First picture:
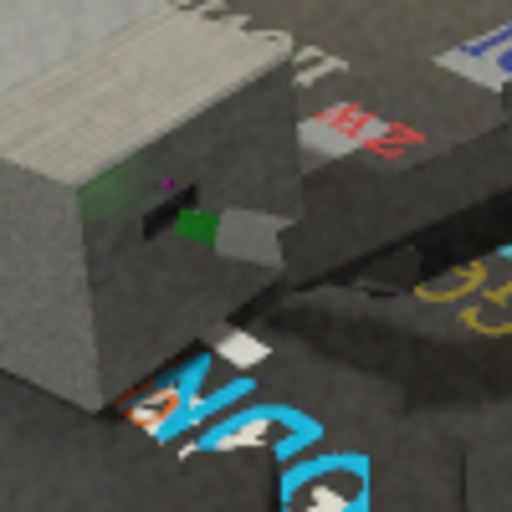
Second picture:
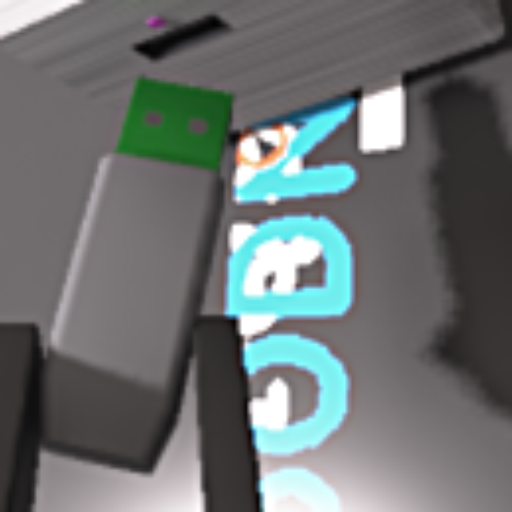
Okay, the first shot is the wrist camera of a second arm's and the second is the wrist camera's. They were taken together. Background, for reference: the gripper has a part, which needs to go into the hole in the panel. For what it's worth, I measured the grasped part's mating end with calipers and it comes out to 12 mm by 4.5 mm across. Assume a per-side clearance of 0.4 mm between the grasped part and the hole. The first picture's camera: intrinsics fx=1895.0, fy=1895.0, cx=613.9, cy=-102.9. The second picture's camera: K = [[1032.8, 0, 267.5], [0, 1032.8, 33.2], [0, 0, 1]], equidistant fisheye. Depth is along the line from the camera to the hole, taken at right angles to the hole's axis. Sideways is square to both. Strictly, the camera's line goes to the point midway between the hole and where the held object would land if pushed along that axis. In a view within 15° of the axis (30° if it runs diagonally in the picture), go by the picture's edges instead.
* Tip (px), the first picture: [205, 226]
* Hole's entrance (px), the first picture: [171, 212]
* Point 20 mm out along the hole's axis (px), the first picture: [263, 248]
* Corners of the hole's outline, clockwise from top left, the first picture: [142, 216], [196, 181], [199, 207], [145, 243]
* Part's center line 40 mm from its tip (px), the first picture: [366, 263]
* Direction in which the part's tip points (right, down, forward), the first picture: [-0.75, -0.02, 0.66]
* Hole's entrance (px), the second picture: [182, 38]
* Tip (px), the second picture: [185, 94]
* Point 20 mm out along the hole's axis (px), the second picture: [191, 188]
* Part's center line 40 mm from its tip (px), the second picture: [108, 407]
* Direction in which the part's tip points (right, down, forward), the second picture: [0.16, -0.77, 0.62]
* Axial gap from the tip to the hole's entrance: 8 mm
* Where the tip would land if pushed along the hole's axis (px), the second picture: [182, 39]
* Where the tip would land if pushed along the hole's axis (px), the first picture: [171, 213]

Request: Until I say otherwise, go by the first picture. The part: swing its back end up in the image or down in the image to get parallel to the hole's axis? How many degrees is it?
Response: Down, 6 degrees

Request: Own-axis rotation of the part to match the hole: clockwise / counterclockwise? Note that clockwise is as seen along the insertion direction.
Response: Counterclockwise

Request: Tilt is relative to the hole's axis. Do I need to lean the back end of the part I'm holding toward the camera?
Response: No.

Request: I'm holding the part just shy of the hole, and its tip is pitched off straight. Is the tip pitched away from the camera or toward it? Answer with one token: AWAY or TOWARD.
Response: AWAY

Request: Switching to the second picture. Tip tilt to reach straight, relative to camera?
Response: 8° toward the camera.
